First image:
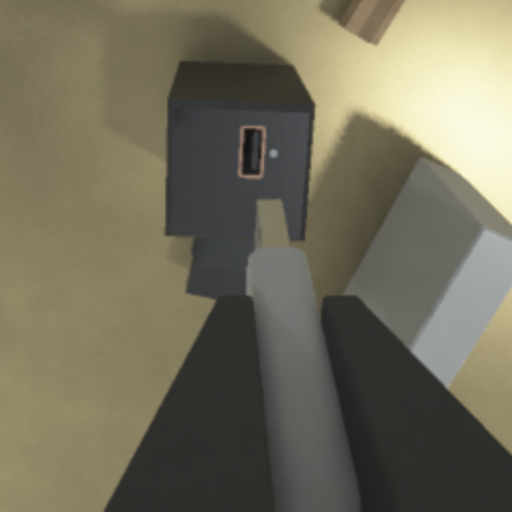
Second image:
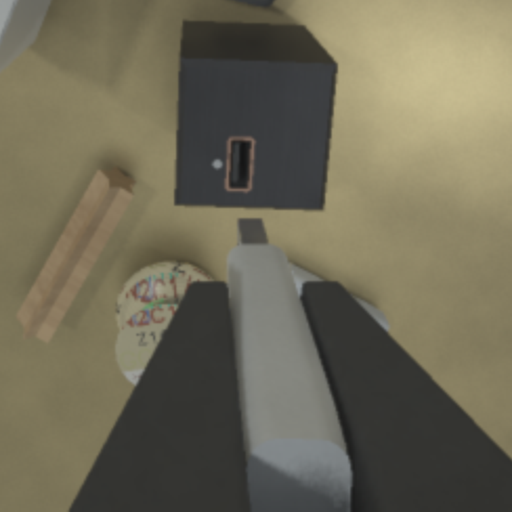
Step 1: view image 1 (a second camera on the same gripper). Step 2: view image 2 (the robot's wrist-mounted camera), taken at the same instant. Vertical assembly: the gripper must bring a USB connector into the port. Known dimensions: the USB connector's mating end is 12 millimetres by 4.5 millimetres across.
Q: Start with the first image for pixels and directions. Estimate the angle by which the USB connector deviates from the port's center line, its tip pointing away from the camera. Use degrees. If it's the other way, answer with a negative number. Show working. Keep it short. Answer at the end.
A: Tip at (267, 224)
30 mm back along its center line: (292, 392)
If it were straight, that would be at (289, 359)
The difference has a component of 37.5 px away from the camera
At about 6.68 px/mm, that's 37.5 / 6.68 = 5.6 mm
Its tail end leans asin(5.6 / 30) = 11° that way, so its tip points towards the camera
Final answer: -11
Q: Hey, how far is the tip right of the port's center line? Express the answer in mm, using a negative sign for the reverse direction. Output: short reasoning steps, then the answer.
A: Tip at (267, 224), port at (252, 152)
Gap along the axis ≈ 31.7 mm
Pushed straight in, it lands at (255, 152)
Its miss has a component of 3.9 px right
Scale that way ≈ 4.1 px/mm
Offset = 3.9 / 4.1 = 1.0 mm
Final answer: 1.0
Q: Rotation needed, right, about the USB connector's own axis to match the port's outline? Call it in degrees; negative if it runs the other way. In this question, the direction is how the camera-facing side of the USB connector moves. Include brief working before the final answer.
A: Across its tip, its midline runs from (255, 225) to (280, 224)
Matched to the port, that would run from (255, 224) to (280, 225)
So it's rolled about 2° left
Final answer: 2
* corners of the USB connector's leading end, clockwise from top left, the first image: (256, 198), (281, 198), (278, 249), (254, 250)
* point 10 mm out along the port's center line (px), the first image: (254, 170)
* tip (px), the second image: (249, 251)
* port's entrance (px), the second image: (239, 164)
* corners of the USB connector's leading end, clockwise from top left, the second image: (237, 217), (262, 217), (262, 286), (236, 285)
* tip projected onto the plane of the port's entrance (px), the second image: (235, 164)
